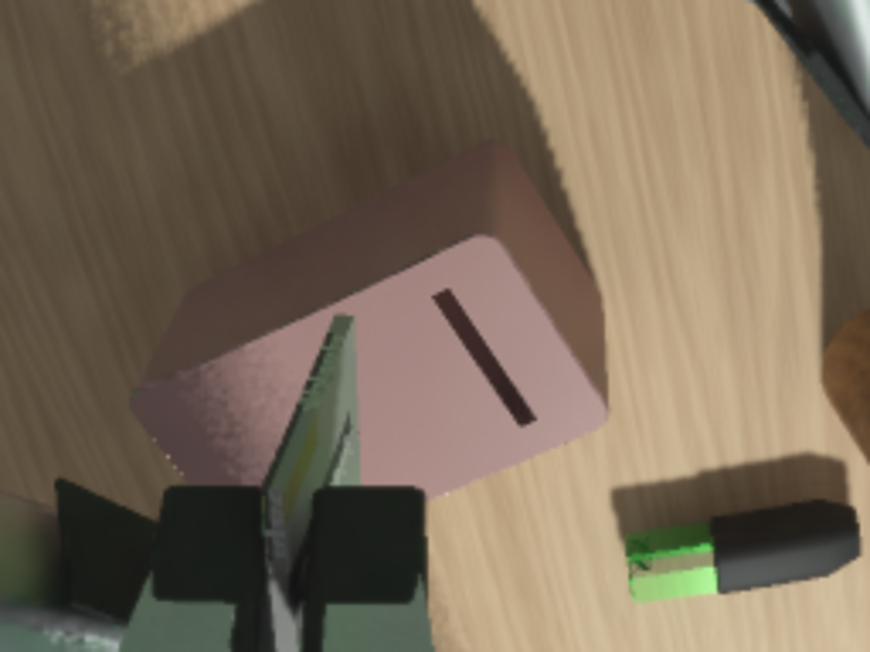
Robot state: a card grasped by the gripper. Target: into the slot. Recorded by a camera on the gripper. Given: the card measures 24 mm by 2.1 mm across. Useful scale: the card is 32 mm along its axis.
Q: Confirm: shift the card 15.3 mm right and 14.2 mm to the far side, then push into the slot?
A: Not yet. Swing the card's tail end 2.8° right, pivoting on its leading end. Roll it 30.0° counterclockwise, as seen from its tail end. Then make that move, and push it straight in.

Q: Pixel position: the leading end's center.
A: [349, 408]

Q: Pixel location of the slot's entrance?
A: [485, 360]

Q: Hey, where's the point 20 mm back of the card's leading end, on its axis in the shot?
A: [309, 518]

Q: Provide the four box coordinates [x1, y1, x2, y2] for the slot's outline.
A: [430, 287, 537, 427]

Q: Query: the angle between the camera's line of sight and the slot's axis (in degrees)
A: 32.4

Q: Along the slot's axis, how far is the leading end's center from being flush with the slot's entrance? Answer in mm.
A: 37.0 mm

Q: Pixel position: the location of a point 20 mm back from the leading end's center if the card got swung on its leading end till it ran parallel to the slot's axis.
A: [319, 522]

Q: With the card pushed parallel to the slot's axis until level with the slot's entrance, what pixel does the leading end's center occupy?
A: [389, 253]
